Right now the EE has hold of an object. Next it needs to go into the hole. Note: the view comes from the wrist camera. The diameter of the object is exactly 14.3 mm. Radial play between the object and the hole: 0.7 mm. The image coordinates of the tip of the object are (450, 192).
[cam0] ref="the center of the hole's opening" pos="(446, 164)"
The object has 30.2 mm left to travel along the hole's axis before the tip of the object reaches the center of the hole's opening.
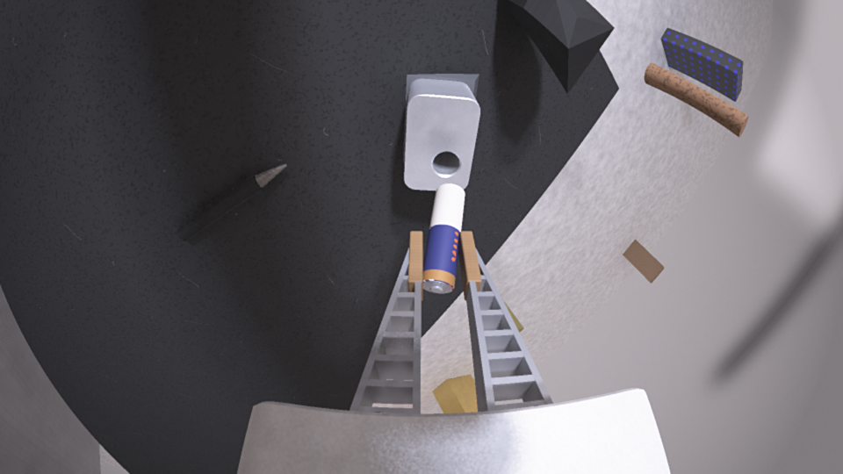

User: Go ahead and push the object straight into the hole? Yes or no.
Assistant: No. Tilt the object's rear end 12.2 degrees right and 15.4 degrees to the near side, pivoting on its tip. Shift the object 1 mm to the far side. Then slide it straight in.
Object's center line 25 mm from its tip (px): (444, 235)
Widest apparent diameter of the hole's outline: 27 px
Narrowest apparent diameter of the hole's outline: 24 px
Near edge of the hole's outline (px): (444, 152)
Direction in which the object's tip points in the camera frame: [0.16, -0.85, 0.50]
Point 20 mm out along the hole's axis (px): (449, 182)
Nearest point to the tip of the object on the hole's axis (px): (450, 193)
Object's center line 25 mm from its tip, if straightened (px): (454, 225)
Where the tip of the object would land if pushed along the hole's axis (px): (446, 163)
